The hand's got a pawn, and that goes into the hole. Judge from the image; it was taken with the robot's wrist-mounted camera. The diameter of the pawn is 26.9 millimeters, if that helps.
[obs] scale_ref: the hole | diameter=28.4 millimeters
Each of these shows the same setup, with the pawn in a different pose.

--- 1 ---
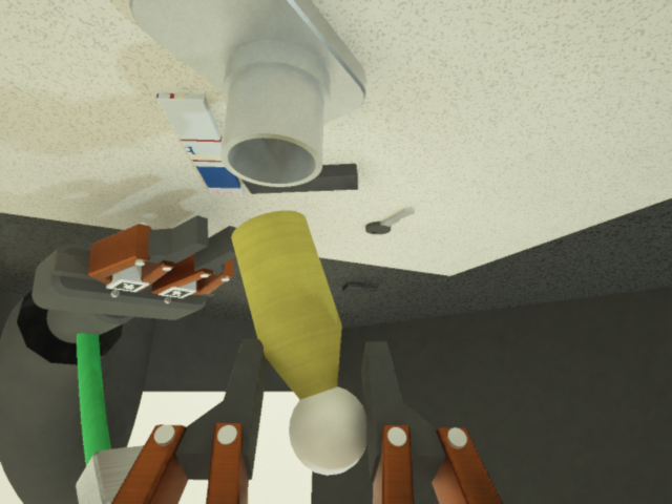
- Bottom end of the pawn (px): (269, 228)

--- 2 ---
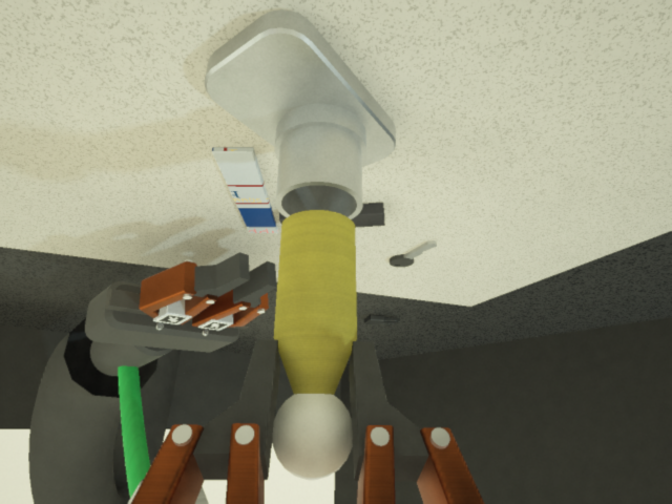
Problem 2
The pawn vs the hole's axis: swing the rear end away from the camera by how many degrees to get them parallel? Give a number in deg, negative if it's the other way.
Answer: 0
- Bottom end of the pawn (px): (318, 227)

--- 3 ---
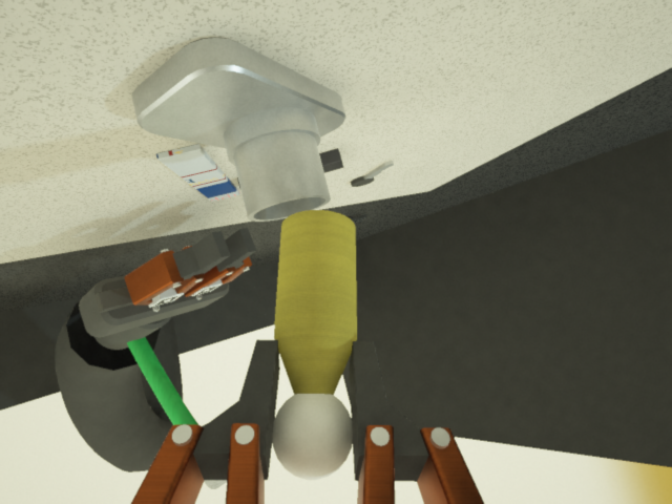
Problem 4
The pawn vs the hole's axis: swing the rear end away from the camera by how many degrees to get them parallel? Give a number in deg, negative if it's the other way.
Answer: +19
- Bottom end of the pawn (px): (318, 227)

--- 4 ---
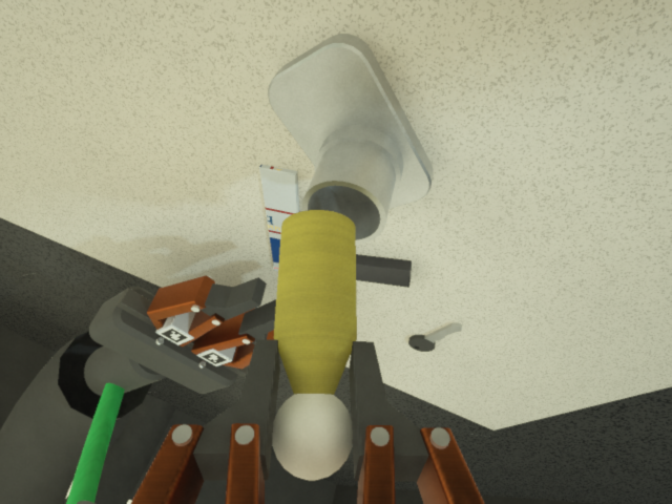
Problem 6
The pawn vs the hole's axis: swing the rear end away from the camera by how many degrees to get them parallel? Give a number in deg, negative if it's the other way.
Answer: -13
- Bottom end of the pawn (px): (318, 227)

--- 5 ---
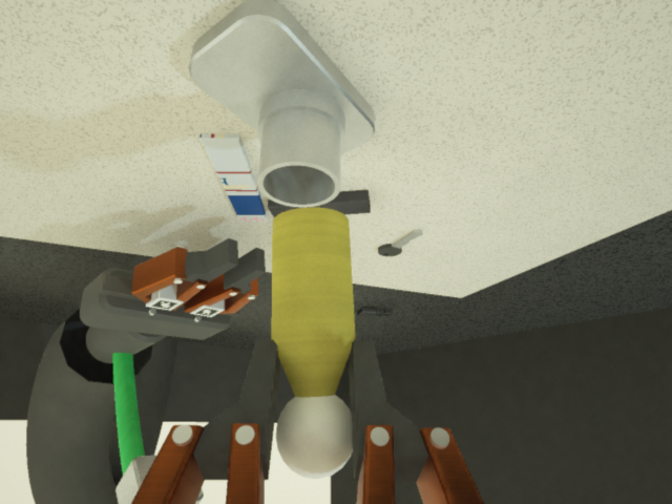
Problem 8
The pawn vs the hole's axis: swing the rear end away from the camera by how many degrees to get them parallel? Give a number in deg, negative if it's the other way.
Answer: -7
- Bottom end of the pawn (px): (310, 221)

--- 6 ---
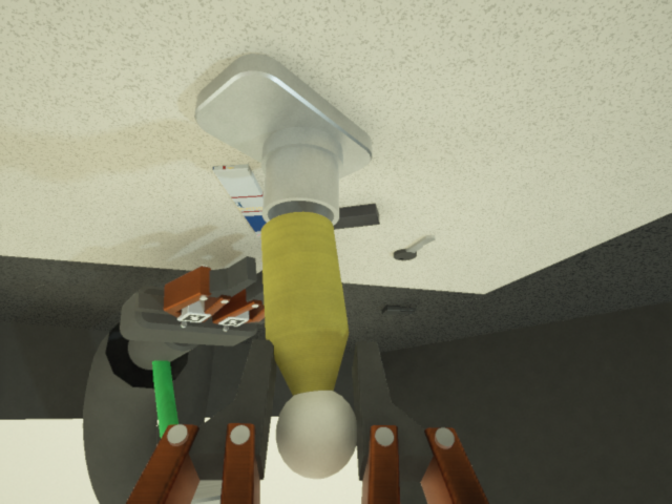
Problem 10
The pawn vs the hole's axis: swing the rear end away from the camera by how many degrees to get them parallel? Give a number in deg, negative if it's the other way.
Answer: +5
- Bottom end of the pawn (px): (297, 230)

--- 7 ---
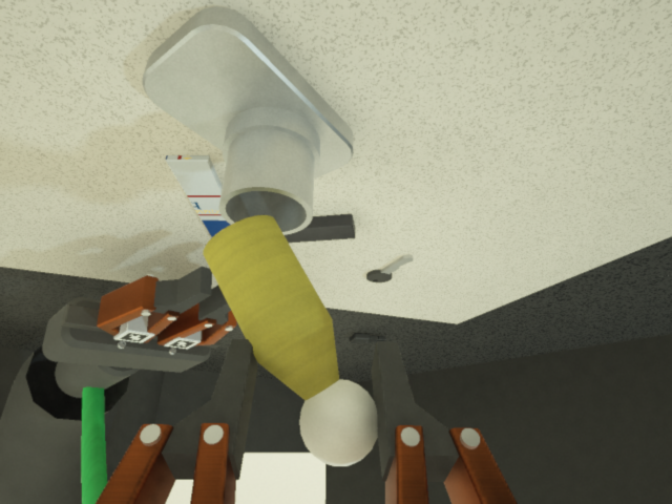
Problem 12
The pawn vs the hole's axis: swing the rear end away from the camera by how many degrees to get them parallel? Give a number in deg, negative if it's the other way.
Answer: -3
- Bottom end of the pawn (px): (239, 236)

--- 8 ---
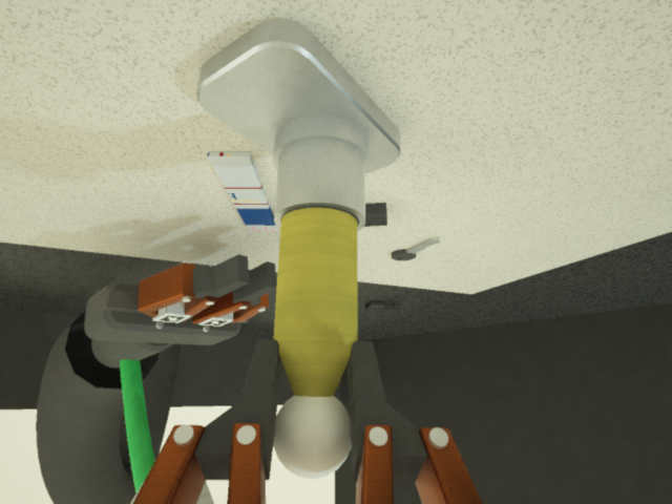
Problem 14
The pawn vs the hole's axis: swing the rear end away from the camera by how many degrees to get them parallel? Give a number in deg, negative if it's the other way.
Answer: -2
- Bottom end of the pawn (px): (319, 222)
